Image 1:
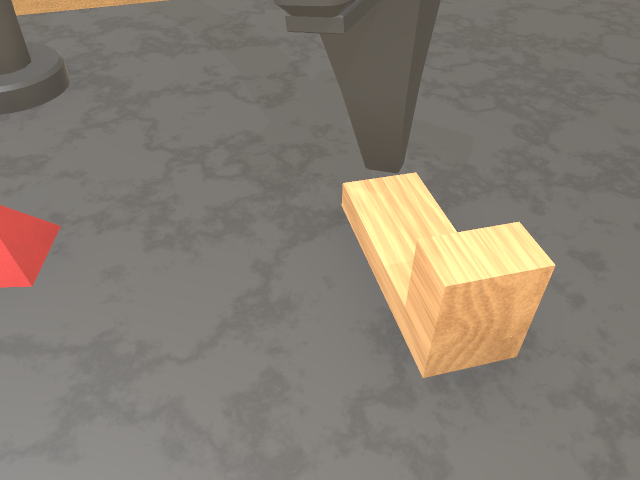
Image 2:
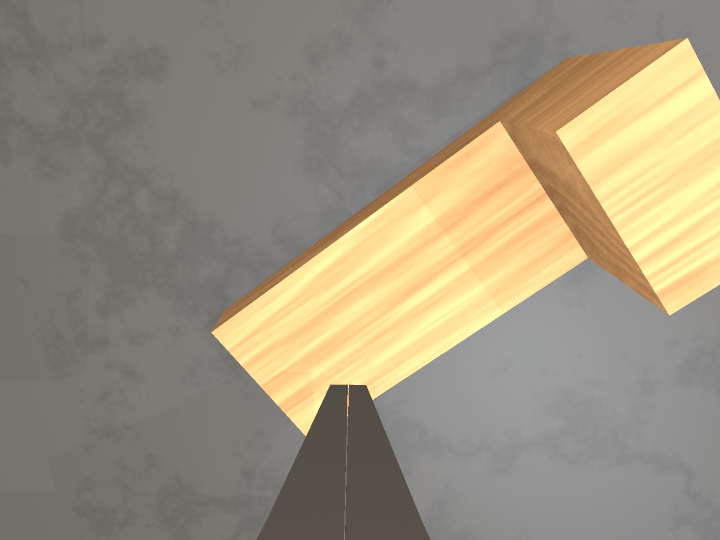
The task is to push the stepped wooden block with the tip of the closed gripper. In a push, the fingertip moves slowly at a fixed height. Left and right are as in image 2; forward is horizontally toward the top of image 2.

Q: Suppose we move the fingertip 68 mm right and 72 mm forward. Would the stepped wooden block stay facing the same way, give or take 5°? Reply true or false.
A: true

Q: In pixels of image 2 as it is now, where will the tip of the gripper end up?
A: [668, 111]
